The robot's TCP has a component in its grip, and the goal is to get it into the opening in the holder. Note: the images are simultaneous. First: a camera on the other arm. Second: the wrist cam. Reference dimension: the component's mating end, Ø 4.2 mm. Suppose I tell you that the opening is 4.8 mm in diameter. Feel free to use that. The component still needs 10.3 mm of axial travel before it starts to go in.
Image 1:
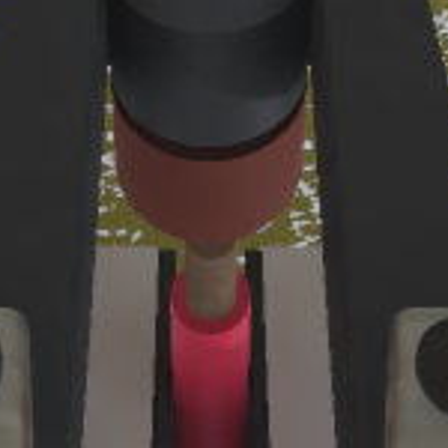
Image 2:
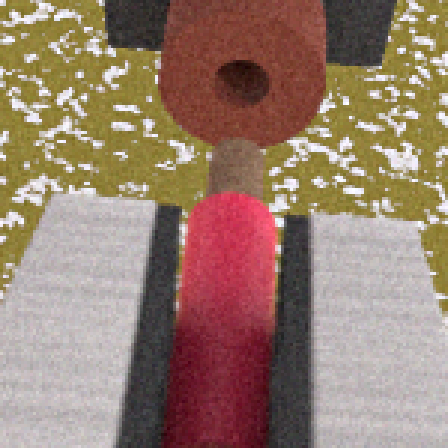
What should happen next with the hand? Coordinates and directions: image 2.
It's lined up and straight, so guide it straight in.
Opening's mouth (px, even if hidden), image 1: (209, 155)
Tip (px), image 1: (210, 235)
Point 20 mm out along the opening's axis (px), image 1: (209, 305)
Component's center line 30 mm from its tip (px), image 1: (210, 431)
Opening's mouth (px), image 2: (241, 83)
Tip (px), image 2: (237, 158)
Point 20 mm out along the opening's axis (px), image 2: (229, 238)
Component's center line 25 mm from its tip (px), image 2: (218, 395)
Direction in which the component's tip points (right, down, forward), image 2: [0.06, -0.58, 0.81]
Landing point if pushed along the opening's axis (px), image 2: (242, 84)
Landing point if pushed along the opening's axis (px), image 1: (210, 153)
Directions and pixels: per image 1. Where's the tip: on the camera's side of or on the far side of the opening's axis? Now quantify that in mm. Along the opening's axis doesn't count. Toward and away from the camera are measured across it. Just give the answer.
0 mm
